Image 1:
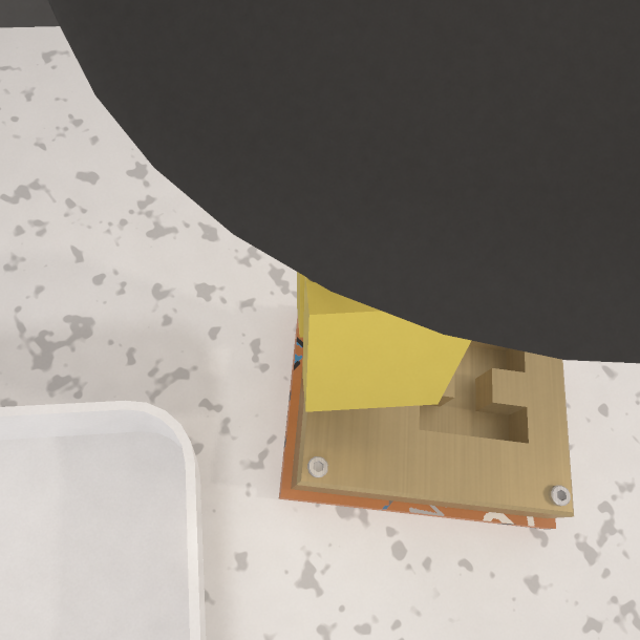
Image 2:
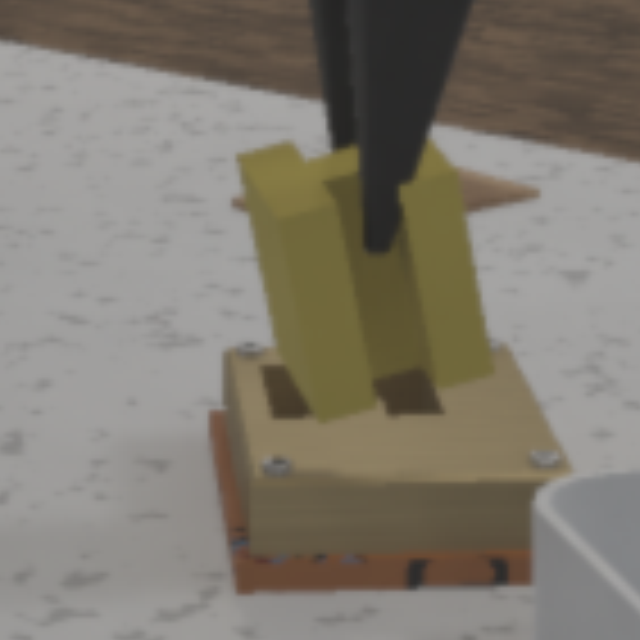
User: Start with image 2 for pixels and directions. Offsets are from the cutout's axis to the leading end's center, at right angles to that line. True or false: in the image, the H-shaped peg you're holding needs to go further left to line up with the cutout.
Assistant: True
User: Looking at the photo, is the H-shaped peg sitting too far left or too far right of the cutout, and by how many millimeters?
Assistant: Too far right, 6.5 mm
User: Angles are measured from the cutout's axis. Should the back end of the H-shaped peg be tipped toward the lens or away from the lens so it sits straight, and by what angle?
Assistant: Away from the lens, 10°
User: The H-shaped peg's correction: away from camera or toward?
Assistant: Away from the camera.
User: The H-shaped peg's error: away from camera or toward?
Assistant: Toward the camera.
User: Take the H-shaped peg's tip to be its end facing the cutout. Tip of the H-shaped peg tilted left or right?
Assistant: Right
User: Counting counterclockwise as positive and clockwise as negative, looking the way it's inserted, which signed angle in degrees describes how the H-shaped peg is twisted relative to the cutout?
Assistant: 8°
